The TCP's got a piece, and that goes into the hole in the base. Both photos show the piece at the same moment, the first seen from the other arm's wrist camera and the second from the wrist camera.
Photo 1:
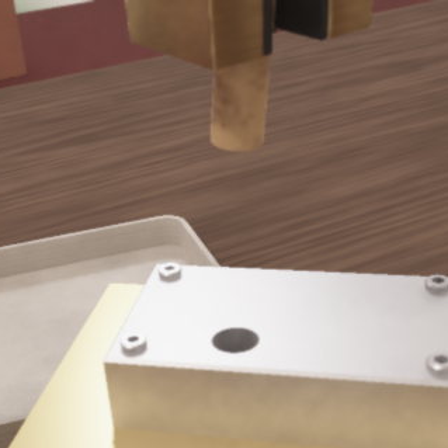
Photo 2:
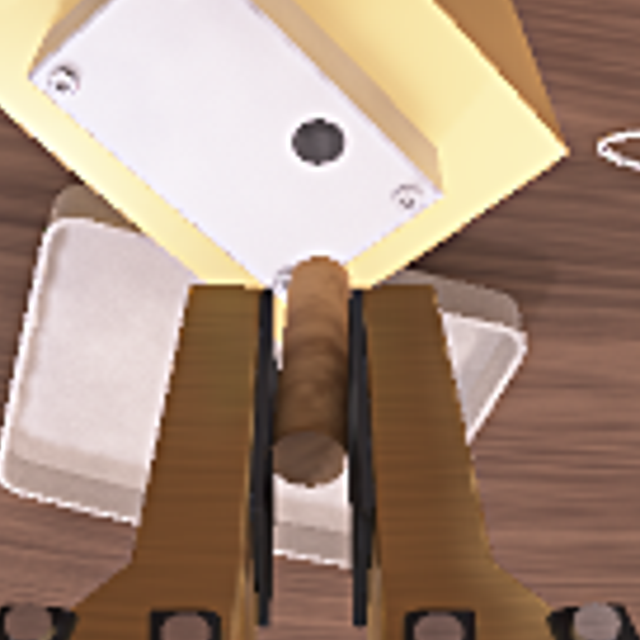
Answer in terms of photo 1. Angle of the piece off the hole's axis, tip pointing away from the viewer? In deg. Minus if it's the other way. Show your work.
Tip at [236, 140]
10 mm back along its center line: [240, 86]
If it were straight, that would be at [234, 85]
The difference has a component of 1.0 px toward the viewer
At about 1.64 px/mm, that's 1.0 / 1.64 = 0.6 mm
Its back end leans asin(0.6 / 10) = 3° that way, so its tip points away from the viewer
Answer: 3
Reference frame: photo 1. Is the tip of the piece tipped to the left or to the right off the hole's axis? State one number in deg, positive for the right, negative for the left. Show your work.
Tip at [236, 140]
10 mm back along its center line: [240, 86]
If it were straight, that would be at [234, 85]
The difference has a component of 5.8 px to the right
At about 5.73 px/mm, that's 5.8 / 5.73 = 1.0 mm
Its back end leans asin(1.0 / 10) = 6° that way, so its tip points to the left
Answer: -6
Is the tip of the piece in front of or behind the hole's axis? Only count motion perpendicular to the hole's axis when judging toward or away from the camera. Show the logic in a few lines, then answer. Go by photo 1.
Photo 1: tip at [236, 140], hole at [235, 340]
Photo 2: tip at [319, 282], hole at [318, 142]
Let g be the gap along the axis, d the offset away from photo 1's camera, and s the offset to the right in photo 1
s ≈ 2.1 mm
In photo 1 it looks 36.3 mm out along the axis: 0.84 g + 0.55 d = 36.3
In photo 2 it looks 0.0 mm across the axis (right is positive): -0.61 d - 0.79 s = 0.0
Solving: g = 45.0 mm, d = -2.7 mm
Answer: in front
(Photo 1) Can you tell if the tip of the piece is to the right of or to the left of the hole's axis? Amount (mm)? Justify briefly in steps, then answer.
Tip at [236, 140], hole at [235, 340]
Gap along the axis ≈ 45.1 mm
Pushed straight in, it lands at [245, 346]
Its miss has a component of 9.9 px to the right
Scale that way ≈ 4.71 px/mm
Offset = 9.9 / 4.71 = 2.1 mm
Answer: 2.1 mm right
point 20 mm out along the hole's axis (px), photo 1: [231, 256]
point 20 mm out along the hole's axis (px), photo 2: [319, 204]
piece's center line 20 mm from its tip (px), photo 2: [314, 362]
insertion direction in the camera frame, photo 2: [0.00, -0.49, 0.87]
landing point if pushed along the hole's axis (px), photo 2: [318, 127]
